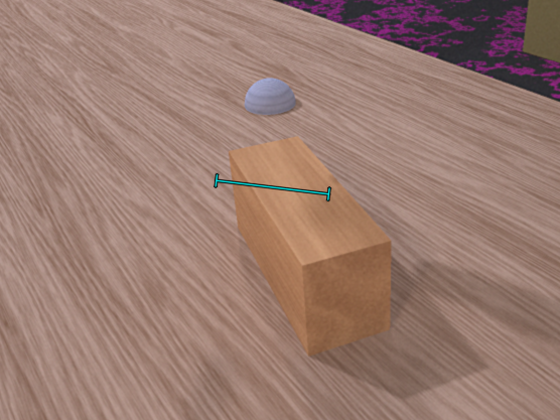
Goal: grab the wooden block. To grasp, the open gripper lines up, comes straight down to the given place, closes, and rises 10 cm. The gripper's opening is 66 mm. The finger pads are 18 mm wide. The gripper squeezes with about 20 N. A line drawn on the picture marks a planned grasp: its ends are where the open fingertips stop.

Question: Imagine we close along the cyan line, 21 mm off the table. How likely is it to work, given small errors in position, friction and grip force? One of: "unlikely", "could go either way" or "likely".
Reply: unlikely
